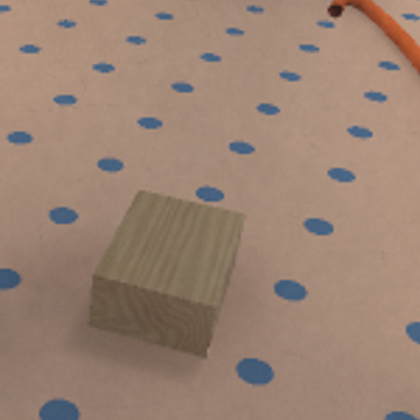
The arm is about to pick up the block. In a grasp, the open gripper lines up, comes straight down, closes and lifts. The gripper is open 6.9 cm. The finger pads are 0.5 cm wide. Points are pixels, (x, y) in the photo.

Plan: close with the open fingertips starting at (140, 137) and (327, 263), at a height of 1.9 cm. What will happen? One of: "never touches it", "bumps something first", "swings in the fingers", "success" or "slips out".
never touches it
